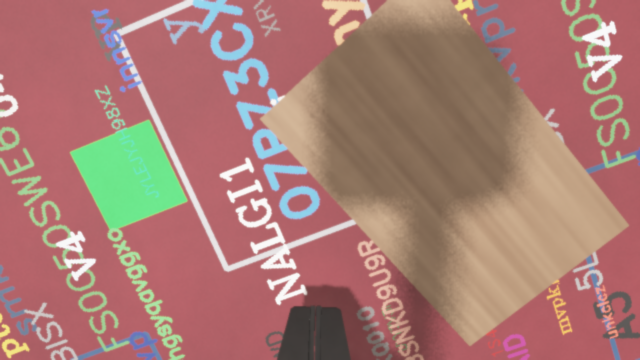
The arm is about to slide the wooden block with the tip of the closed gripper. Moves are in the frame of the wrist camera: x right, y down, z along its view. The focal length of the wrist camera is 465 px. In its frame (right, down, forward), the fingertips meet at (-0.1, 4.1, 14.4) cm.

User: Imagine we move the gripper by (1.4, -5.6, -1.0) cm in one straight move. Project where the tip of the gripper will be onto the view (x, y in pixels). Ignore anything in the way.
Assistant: (365, 130)

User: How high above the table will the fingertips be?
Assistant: 1.5 cm

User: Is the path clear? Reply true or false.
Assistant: false

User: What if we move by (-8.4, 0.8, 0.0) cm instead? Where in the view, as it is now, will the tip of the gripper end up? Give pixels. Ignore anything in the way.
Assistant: (43, 340)

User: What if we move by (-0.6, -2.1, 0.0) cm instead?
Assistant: (294, 244)

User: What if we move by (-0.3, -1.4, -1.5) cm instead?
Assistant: (302, 278)
